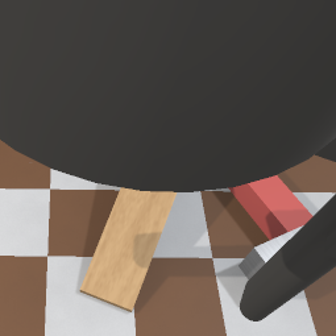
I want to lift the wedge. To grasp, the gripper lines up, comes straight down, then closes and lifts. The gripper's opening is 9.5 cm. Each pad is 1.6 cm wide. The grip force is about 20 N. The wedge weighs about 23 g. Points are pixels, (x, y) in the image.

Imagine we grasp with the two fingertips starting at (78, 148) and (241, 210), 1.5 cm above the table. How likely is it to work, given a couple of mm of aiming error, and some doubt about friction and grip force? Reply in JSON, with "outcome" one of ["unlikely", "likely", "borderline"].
{"outcome": "likely"}
